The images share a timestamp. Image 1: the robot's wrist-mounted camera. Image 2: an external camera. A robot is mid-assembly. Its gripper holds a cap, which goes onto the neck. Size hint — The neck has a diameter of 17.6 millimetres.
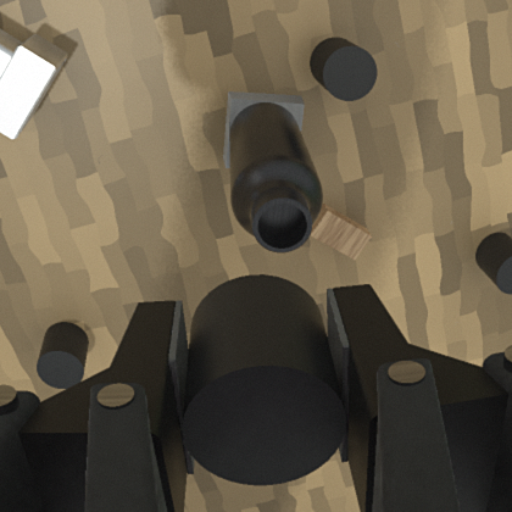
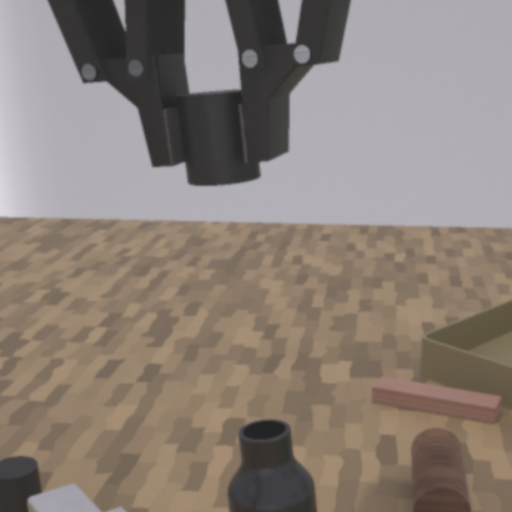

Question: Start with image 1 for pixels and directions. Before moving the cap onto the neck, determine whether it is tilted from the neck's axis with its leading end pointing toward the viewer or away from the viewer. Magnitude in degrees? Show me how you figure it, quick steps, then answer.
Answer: If it were straight, the cap would be seen about 33° from end-on
It's seen about 33° from end-on
Its tail end leans 33 - 33 = 0°
Answer: 0°

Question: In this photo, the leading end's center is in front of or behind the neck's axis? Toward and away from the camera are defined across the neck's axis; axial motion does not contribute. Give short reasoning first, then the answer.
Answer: Image 1: leading end at (257, 331), neck at (282, 226)
Image 2: leading end at (224, 180), neck at (264, 430)
Let g be the gap along the axis, d the offset away from image 1's camera, and s the offset to the right in image 1
s ≈ -8.7 mm
In image 1 it looks 17.2 mm out along the axis: 0.41 g + 0.91 d + 0.05 s = 17.2
In image 2 it looks 79.2 mm out along the axis: 0.91 g - 0.4 d - 0.12 s = 79.2
Solving: g = 78.8 mm, d = -16.1 mm
Answer: in front

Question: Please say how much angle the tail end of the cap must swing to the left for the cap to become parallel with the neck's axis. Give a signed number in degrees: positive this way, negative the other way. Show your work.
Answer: Leading end at (257, 331)
20 mm back along its center line: (262, 404)
If it were straight, that would be at (262, 404)
The difference has a component of 0.0 px to the right
At about 6.8 px/mm, that's 0.0 / 6.8 = 0.0 mm
Its tail end leans asin(0.0 / 20) = 0° that way
Answer: 0
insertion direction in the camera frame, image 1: [-0.01, -0.29, 0.96]
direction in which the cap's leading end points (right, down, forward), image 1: [-0.01, -0.29, 0.96]
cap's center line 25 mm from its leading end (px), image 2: (214, 95)
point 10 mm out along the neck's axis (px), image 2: (261, 402)
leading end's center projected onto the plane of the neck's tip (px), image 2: (251, 409)
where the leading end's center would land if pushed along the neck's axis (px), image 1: (244, 178)
